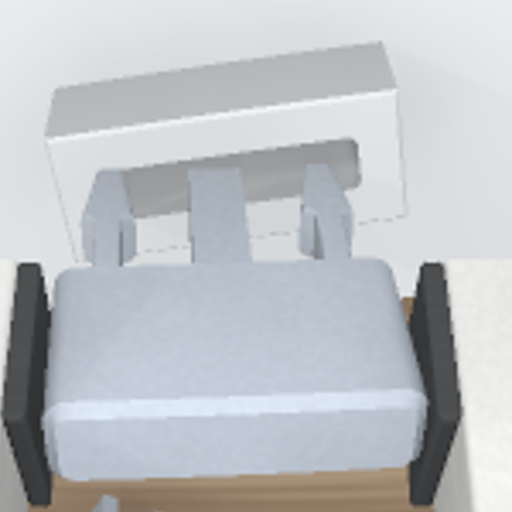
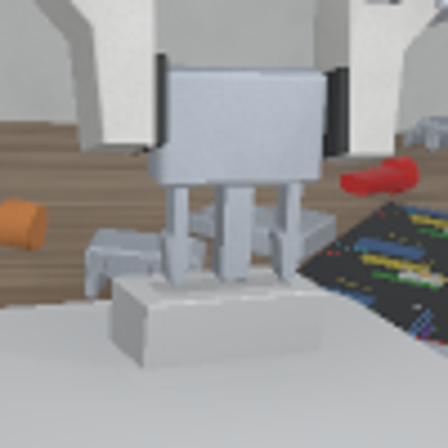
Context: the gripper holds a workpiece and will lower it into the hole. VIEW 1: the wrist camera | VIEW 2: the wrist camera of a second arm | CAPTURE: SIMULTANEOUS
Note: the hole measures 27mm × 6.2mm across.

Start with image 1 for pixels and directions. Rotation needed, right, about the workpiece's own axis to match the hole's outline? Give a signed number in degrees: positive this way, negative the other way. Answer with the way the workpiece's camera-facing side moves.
-8.3

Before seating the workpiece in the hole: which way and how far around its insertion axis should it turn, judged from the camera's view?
counterclockwise 8.3°

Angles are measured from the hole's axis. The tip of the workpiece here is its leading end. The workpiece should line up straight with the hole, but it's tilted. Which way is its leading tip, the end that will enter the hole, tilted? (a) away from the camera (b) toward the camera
b

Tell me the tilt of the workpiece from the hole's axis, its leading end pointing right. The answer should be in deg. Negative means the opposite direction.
-1.7
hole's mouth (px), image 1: [230, 180]
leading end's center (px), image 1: [213, 189]
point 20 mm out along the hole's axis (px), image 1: [237, 293]
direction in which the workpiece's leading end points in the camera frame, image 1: [-0.06, -0.60, 0.80]
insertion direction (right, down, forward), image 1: [-0.03, -0.57, 0.82]
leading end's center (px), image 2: [229, 276]
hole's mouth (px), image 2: [221, 283]
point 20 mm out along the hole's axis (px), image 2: [231, 176]
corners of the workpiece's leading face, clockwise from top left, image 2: [162, 275], [284, 269], [296, 278], [171, 284]
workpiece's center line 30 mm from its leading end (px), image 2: [238, 111]
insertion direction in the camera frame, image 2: [-0.10, 0.91, 0.39]
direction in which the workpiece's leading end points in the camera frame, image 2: [-0.06, 0.92, 0.38]
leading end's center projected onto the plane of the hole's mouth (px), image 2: [229, 282]
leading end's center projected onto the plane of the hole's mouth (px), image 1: [213, 184]

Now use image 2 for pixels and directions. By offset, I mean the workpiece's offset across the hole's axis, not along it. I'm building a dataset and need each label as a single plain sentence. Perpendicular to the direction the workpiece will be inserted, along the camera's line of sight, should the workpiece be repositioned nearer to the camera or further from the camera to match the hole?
It should be repositioned nearer to the camera.

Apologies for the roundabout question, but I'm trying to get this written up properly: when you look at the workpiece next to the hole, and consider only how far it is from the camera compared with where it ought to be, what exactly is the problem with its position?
It's too far from the camera

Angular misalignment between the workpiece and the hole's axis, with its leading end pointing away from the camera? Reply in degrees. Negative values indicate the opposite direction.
-1.1
